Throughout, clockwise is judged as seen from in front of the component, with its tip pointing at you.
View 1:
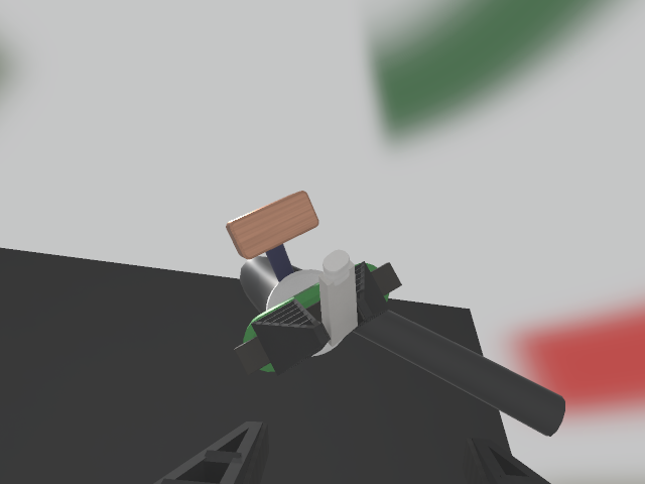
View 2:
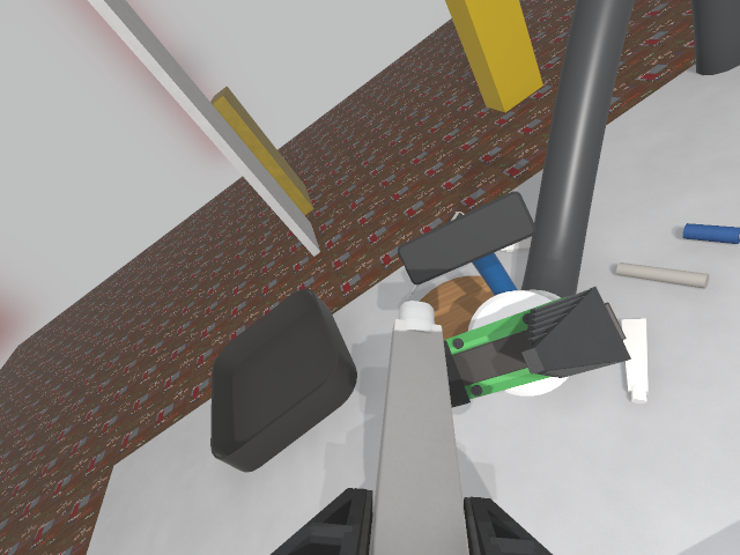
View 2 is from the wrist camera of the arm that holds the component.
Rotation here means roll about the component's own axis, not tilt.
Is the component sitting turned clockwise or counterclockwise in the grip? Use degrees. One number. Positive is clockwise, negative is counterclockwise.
-9

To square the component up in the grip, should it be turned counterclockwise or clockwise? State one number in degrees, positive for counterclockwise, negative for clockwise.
-9

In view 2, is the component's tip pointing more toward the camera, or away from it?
Away
